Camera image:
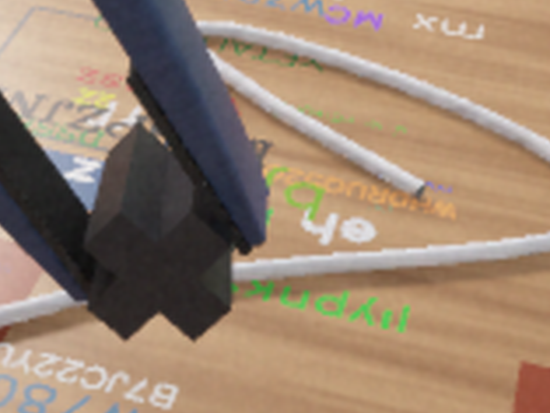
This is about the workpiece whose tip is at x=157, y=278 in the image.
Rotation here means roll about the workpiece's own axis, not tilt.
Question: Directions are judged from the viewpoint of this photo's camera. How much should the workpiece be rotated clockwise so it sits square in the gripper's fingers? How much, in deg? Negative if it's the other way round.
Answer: +21
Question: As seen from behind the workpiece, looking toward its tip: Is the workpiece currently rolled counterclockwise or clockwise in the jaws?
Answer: Clockwise
